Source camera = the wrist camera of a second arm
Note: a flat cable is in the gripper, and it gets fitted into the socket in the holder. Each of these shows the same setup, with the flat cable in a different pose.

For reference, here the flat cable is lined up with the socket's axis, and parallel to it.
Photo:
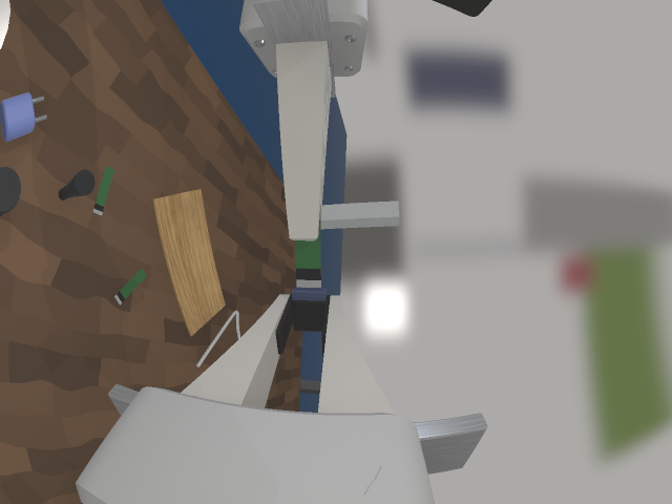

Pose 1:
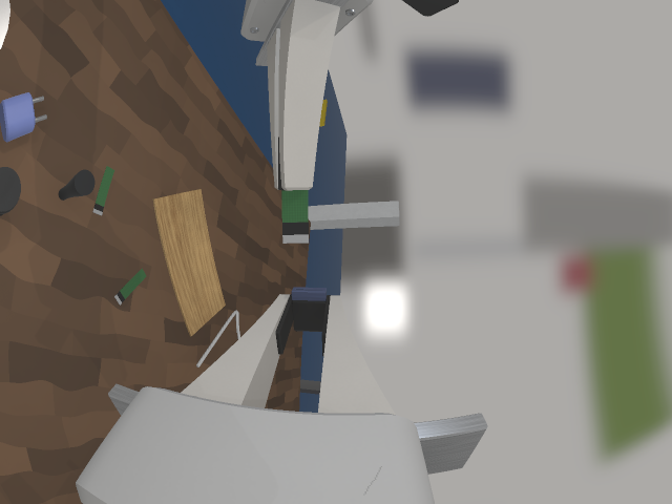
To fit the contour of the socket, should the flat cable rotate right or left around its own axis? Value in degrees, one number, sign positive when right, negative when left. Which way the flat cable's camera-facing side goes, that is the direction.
-9
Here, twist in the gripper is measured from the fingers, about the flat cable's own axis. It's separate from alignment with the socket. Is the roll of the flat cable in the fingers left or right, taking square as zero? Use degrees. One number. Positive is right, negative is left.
-19
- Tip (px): [295, 242]
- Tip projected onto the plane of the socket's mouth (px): [297, 289]

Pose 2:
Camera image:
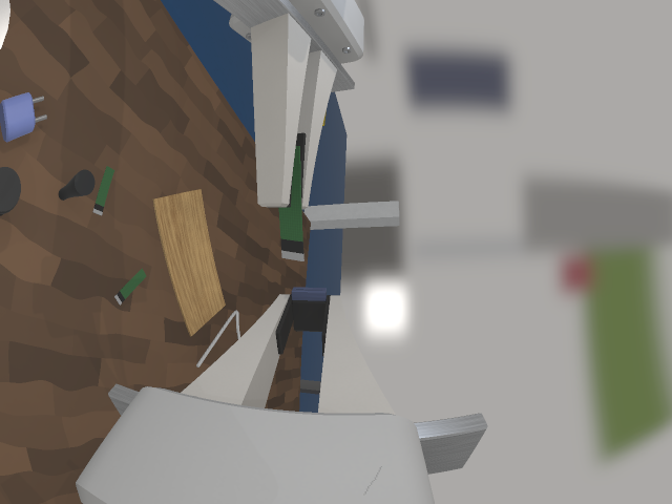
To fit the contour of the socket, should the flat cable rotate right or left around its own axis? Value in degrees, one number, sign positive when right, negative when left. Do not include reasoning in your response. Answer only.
22
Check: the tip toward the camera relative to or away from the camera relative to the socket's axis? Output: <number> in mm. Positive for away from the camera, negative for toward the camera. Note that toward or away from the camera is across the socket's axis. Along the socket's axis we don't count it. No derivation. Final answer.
1.3
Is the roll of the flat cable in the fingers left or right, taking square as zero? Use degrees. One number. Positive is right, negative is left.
1
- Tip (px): [292, 259]
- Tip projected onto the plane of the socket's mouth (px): [294, 288]

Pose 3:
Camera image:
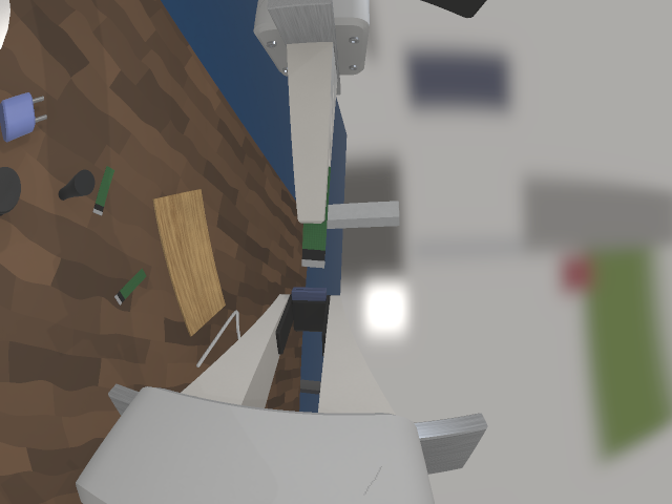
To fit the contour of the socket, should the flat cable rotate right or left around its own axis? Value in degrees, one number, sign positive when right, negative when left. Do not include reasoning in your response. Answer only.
1
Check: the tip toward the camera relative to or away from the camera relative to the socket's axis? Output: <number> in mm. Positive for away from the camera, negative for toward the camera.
14.1
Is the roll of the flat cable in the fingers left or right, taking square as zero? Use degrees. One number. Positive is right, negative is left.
0
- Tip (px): [313, 266]
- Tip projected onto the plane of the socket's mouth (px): [313, 279]

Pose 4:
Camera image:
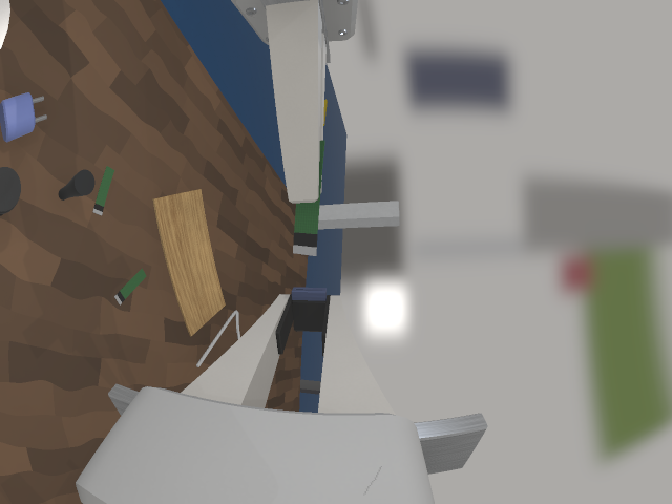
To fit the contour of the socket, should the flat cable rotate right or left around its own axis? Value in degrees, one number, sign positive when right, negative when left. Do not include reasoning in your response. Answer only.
23
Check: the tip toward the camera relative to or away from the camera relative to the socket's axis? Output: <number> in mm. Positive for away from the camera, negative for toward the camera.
-4.5
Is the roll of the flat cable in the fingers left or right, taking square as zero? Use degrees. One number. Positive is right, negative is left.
-24
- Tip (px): [304, 254]
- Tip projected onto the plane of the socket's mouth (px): [305, 292]

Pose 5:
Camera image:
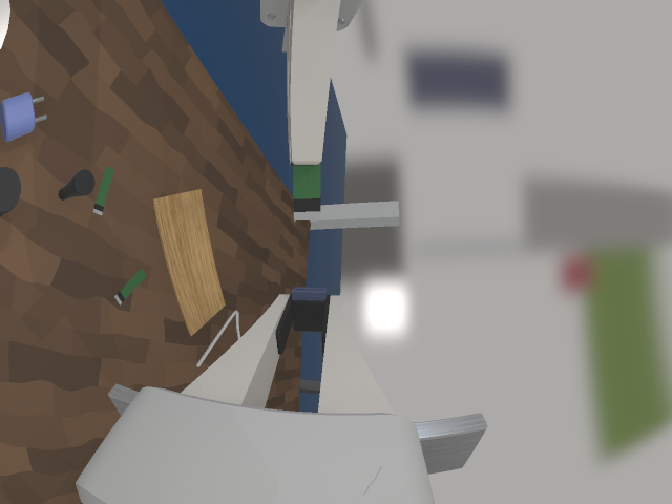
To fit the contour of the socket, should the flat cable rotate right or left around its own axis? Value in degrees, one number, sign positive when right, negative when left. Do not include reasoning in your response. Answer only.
-15
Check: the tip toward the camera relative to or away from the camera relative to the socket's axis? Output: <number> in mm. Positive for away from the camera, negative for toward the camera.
-2.6
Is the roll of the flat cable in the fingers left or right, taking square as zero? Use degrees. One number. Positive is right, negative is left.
0
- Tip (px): [307, 220]
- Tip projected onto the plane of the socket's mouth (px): [308, 291]

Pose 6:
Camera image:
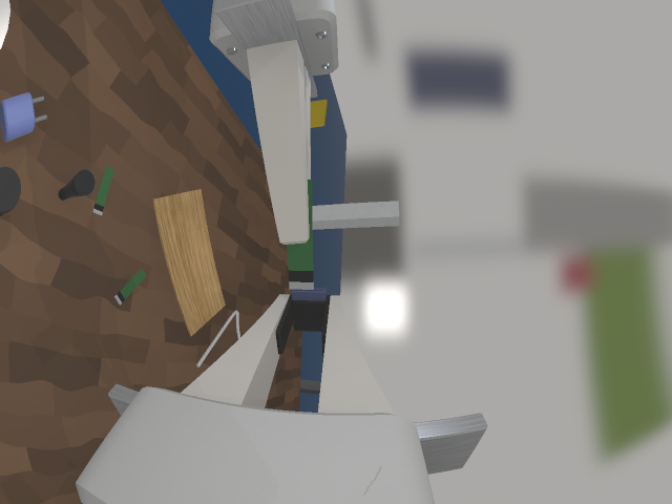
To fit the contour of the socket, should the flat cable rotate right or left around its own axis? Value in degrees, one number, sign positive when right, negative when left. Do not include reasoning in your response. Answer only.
0
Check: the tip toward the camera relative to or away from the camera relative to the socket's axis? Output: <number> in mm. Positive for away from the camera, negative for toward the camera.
0.0
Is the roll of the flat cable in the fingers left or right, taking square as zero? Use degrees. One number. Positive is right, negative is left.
0
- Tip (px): [301, 289]
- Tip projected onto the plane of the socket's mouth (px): [301, 289]

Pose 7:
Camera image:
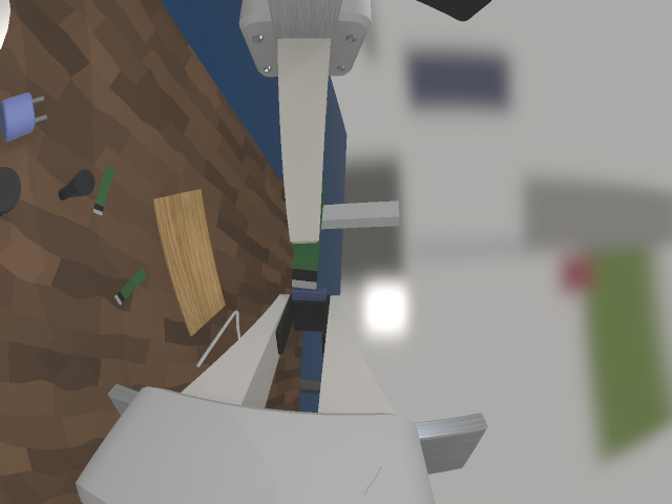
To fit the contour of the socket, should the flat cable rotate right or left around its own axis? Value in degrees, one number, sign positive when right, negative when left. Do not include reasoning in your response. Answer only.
0
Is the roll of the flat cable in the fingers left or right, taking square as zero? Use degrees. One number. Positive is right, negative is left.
-8
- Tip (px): [303, 287]
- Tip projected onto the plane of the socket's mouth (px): [304, 289]
